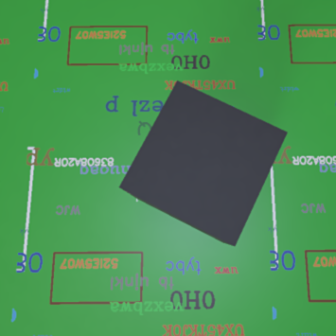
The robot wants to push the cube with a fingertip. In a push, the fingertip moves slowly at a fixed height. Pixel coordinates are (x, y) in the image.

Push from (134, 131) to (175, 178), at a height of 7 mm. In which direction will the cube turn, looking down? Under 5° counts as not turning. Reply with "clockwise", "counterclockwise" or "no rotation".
counterclockwise
